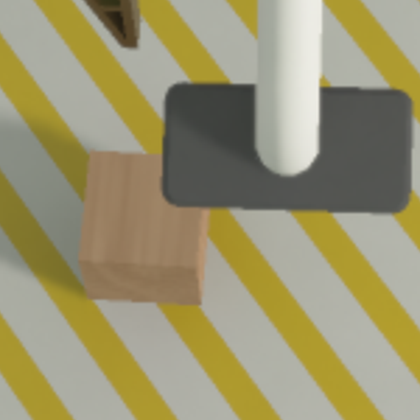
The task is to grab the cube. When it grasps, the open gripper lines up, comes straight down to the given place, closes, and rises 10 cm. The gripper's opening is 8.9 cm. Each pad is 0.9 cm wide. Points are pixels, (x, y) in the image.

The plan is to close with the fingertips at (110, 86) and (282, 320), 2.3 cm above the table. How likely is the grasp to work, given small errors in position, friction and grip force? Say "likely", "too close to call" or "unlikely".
unlikely
